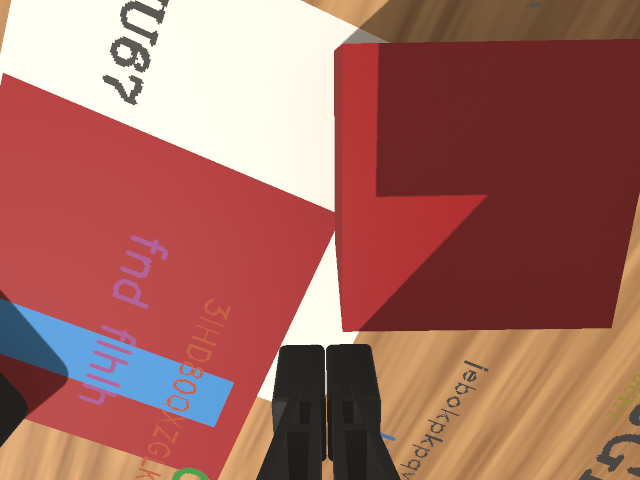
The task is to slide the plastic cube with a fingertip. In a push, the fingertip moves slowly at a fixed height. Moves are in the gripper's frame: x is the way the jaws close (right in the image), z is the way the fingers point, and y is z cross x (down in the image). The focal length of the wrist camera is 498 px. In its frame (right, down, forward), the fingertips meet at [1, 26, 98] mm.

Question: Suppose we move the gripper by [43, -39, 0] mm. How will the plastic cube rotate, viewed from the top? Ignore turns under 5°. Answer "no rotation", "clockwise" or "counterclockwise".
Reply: counterclockwise

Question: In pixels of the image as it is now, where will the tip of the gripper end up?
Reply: [573, 176]

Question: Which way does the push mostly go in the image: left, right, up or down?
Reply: right

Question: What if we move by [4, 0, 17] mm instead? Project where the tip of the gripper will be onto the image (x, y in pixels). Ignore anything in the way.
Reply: [344, 329]

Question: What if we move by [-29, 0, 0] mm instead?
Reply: [179, 375]

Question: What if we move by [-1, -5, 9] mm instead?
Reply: [321, 327]

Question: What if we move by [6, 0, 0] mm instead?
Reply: [357, 372]
